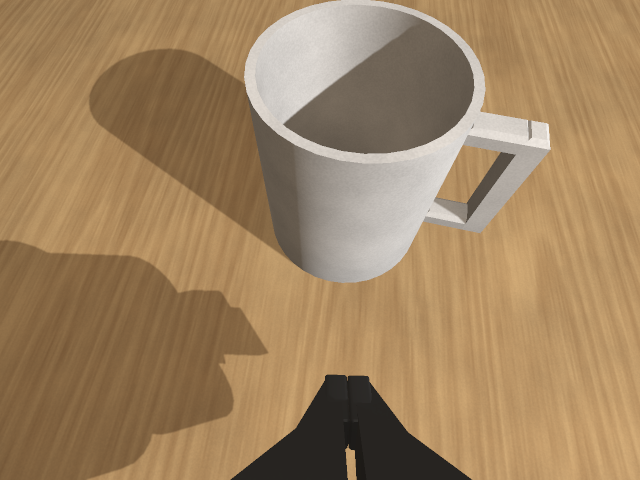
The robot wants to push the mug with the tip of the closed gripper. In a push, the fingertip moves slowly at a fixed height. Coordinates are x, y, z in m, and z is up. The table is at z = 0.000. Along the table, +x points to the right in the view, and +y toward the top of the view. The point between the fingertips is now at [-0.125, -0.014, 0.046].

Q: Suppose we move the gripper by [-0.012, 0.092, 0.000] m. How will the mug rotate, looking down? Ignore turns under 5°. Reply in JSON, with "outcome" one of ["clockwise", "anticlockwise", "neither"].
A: {"outcome": "clockwise"}

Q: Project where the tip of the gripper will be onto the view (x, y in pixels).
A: [311, 164]

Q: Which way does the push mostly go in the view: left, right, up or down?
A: up

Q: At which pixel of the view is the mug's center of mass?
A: [363, 173]

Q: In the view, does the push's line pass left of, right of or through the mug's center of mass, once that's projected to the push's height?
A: Left of it

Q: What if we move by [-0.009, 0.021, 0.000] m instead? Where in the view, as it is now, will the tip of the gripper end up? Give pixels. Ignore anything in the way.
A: [318, 322]

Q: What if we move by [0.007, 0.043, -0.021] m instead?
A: [355, 285]
